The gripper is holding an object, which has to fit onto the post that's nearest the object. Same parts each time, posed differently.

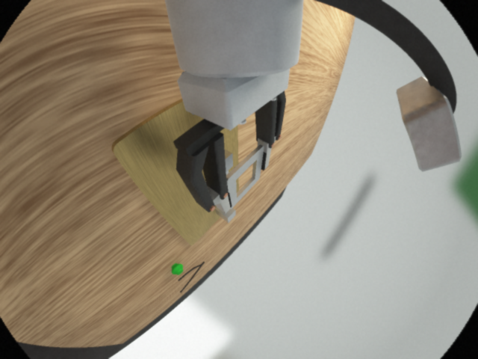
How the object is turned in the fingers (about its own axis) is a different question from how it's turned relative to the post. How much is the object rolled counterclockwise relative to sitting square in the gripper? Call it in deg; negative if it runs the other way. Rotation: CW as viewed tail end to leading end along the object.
-3
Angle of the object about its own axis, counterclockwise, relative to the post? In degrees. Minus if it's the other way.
0
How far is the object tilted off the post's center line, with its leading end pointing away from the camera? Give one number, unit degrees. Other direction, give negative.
0
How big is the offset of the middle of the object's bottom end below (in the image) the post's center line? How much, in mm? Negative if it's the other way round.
1
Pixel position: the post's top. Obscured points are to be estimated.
[226, 165]
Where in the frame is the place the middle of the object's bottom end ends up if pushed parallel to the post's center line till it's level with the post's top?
[226, 166]
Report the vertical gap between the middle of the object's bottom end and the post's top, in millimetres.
24

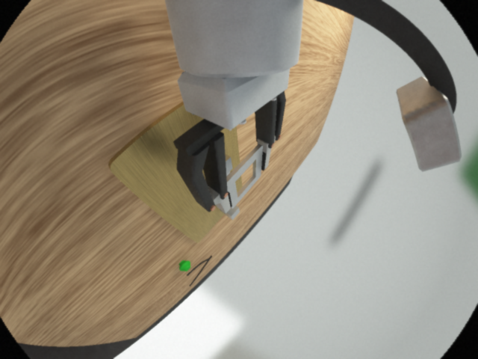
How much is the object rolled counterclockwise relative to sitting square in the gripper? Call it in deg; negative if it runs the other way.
2
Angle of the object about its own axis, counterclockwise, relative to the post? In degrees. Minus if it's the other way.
0
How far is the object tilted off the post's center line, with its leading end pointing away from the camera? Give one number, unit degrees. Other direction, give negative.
0
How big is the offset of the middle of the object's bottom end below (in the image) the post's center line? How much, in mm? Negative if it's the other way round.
-3
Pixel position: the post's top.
[225, 169]
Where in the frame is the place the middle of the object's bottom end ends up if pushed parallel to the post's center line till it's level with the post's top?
[227, 166]
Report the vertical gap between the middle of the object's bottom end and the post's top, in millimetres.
22

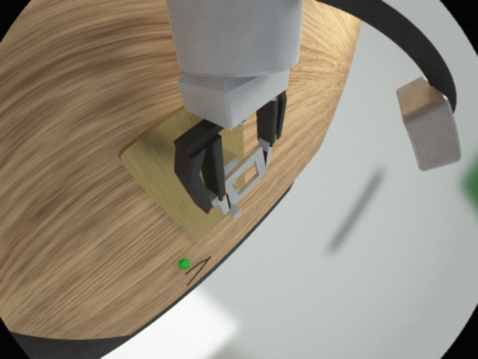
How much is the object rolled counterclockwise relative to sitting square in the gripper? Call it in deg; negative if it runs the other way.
14
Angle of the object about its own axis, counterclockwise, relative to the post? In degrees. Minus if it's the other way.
14
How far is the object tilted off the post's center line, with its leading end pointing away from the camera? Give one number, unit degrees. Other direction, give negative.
3
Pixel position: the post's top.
[231, 167]
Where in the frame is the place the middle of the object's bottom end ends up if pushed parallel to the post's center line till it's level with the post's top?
[229, 166]
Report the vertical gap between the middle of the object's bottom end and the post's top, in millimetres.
21

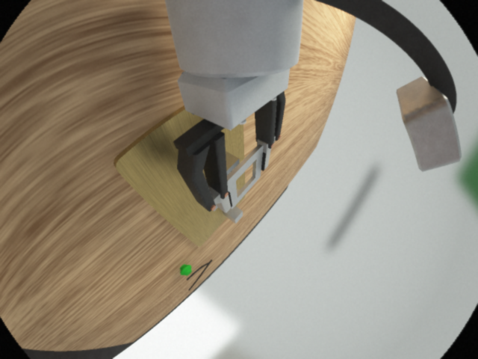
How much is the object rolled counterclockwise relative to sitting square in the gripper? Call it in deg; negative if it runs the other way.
0
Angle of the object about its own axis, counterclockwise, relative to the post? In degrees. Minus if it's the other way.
0
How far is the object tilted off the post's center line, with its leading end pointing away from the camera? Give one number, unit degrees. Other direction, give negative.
0
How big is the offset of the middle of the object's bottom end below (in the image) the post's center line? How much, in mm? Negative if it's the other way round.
0
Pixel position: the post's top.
[233, 171]
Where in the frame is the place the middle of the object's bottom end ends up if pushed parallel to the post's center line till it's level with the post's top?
[233, 171]
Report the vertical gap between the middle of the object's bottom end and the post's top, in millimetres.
13

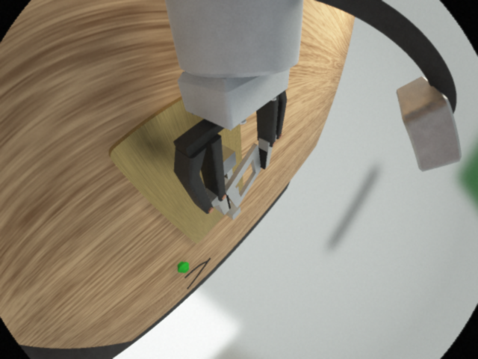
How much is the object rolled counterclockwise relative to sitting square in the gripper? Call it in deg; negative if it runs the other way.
13
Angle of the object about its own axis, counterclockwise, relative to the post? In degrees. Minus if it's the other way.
13
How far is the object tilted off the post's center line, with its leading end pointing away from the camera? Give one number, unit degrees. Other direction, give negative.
-3
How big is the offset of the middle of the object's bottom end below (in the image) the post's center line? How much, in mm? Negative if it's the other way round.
4
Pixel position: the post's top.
[229, 163]
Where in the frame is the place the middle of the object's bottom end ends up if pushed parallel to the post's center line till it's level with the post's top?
[229, 168]
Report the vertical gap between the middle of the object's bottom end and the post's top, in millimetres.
19

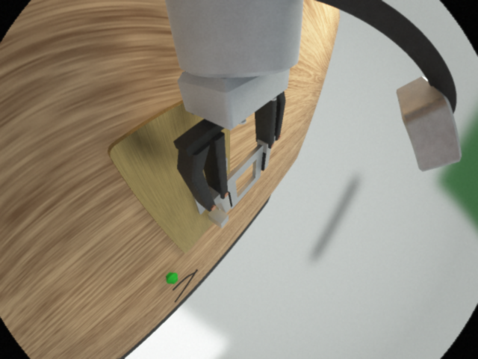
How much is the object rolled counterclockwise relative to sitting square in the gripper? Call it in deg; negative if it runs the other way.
0
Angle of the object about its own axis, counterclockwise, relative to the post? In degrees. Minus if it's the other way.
7
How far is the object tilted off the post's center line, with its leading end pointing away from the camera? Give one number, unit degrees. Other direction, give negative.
3
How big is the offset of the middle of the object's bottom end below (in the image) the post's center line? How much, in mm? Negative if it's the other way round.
-4
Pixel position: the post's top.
[221, 169]
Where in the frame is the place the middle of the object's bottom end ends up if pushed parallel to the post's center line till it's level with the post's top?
[223, 166]
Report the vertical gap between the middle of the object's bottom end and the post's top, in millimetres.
26
